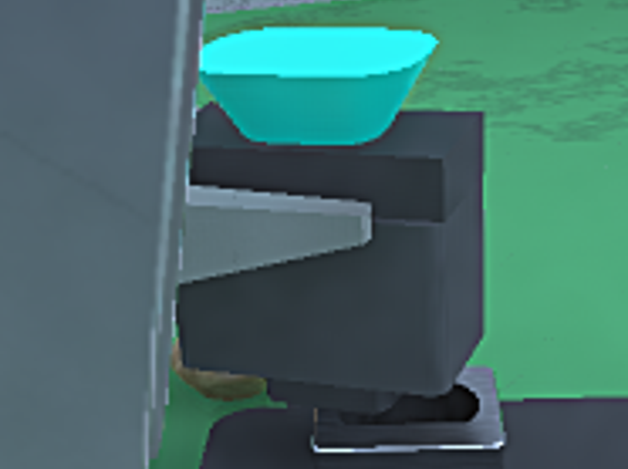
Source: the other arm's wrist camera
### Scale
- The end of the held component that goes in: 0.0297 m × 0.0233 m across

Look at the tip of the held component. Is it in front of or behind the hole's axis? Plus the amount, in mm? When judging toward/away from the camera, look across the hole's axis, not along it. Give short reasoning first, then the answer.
Lower end at (336, 390), hole at (407, 405)
Gap along the axis ≈ 0.5 mm
Pushed straight in, it lands at (336, 392)
Its miss has a component of 15.5 px away from the viewer
Scale that way ≈ 2.06 px/mm
Offset = 15.5 / 2.06 = 7.5 mm
Answer: 7.5 mm behind
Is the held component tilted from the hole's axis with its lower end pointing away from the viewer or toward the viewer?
away
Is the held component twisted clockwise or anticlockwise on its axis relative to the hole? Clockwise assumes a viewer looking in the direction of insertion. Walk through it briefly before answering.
Across its lower end, its midline runs from (276, 383) to (399, 397)
Matched to the hole, that would run from (271, 393) to (402, 387)
So it's rolled about 18° clockwise
Answer: clockwise
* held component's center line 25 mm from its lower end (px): (328, 281)
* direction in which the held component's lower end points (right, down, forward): [0.08, 0.84, 0.53]
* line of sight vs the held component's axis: 62°
